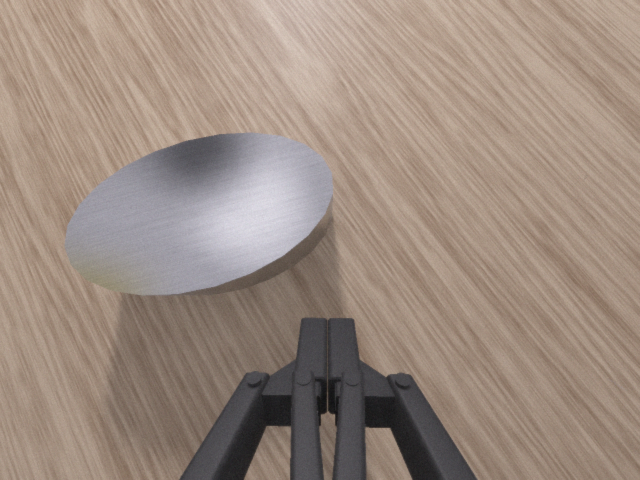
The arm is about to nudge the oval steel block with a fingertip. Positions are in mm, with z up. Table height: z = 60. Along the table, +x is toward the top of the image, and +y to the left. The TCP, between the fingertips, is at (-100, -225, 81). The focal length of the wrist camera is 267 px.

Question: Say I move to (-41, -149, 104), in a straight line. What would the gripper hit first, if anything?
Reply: The oval steel block
